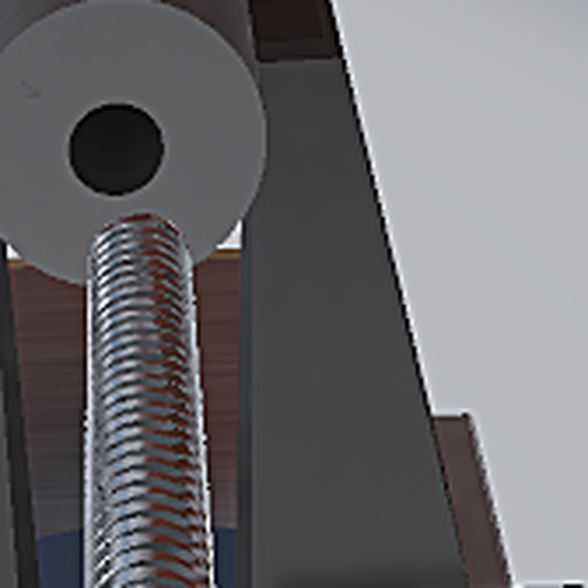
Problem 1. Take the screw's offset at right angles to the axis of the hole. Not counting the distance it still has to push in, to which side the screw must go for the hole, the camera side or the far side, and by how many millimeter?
To the far side, 1.2 mm.

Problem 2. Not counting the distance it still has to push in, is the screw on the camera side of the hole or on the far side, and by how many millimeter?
On the camera side, 1.2 mm.

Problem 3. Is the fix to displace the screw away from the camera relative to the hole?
Yes

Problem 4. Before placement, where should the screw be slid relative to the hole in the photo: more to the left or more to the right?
It should be slid more to the left.

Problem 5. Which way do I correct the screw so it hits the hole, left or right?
left
